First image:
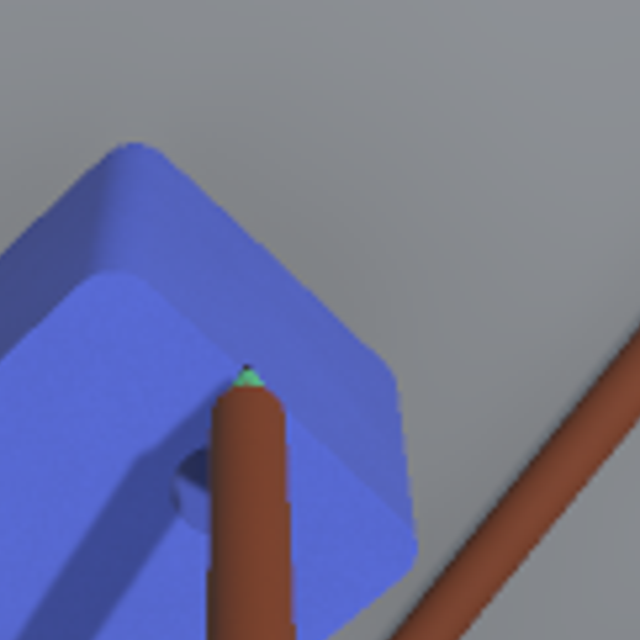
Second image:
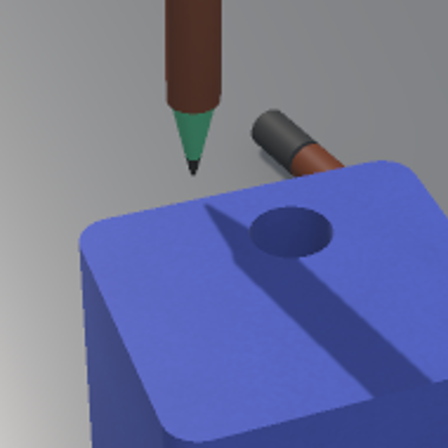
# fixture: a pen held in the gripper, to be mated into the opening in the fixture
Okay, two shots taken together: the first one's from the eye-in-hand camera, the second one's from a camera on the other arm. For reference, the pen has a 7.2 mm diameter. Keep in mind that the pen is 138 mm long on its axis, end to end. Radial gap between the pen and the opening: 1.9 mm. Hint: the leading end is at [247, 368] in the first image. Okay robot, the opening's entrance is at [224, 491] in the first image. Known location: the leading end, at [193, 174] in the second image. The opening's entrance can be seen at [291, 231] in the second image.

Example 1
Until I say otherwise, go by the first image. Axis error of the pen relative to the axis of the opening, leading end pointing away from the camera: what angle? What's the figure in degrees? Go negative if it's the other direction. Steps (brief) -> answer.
If it were straight, the pen would be seen about 23° from end-on
It's seen about 24° from end-on
Its back end leans 24 - 23 = 1° further from the camera, so its leading end points nearer to the camera
Final answer: -1
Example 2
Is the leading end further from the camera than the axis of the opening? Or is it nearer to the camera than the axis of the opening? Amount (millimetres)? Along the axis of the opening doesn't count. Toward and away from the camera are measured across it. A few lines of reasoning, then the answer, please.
The first image: leading end at [247, 368], opening at [224, 491]
The second image: leading end at [193, 174], opening at [291, 231]
Let g be the gap along the axis, d the offset away from the first image's camera, and s the offset to the right in the first image
s ≈ 2.1 mm
In the first image it looks -12.5 mm out along the axis: 0.43 g + 0.9 d - 0.01 s = -12.5
In the second image it looks 7.5 mm out along the axis: 0.8 g - 0.25 d + 0.55 s = 7.5
Solving: g = 3.1 mm, d = -15.4 mm
Final answer: nearer, 15.4 mm
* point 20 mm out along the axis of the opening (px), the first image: [221, 580]
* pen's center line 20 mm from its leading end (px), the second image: [193, 46]
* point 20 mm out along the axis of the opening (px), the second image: [292, 103]
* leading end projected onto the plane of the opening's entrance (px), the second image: [193, 193]
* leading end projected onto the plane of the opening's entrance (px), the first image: [247, 356]
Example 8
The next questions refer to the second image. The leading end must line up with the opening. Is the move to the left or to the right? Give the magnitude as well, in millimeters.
right, 12.8 mm
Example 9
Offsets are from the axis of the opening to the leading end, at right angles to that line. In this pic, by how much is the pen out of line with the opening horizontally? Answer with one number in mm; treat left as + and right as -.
+12.8 mm
